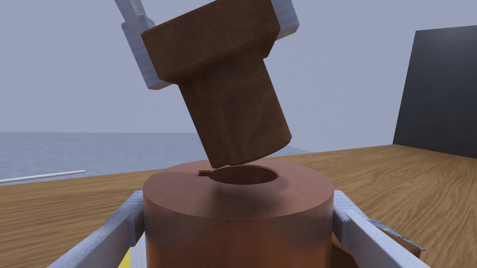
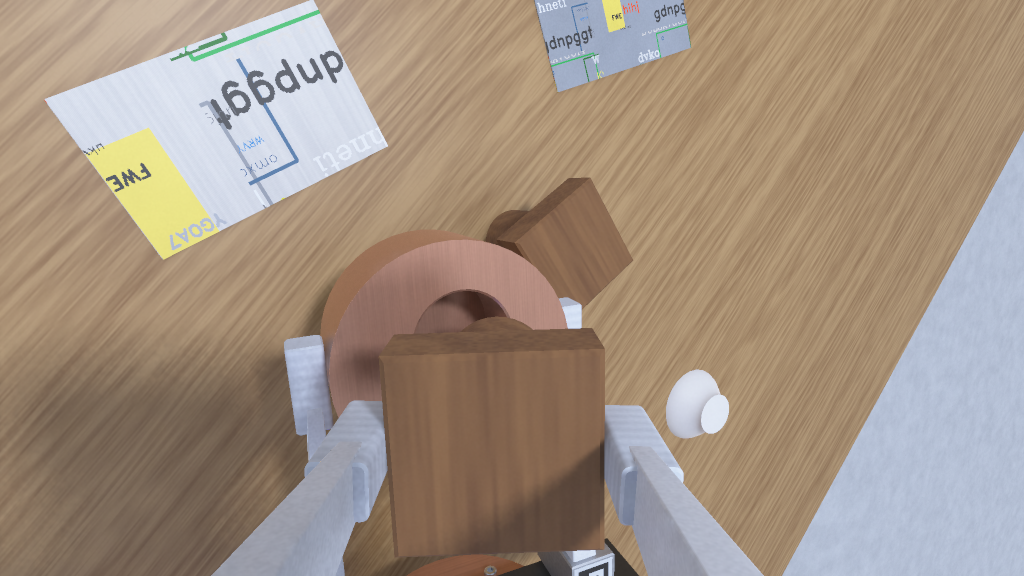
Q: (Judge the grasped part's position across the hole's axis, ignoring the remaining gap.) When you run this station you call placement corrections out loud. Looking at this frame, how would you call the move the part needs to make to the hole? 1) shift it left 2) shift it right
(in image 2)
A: 1
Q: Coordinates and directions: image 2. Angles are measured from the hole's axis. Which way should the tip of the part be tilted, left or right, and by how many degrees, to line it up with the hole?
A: Left, 21 degrees
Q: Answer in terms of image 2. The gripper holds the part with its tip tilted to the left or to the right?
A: The tip is tilted to the right.
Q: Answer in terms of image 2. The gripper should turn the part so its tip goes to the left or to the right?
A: So the tip goes to the left.
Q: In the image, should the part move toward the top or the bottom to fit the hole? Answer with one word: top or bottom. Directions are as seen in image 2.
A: top
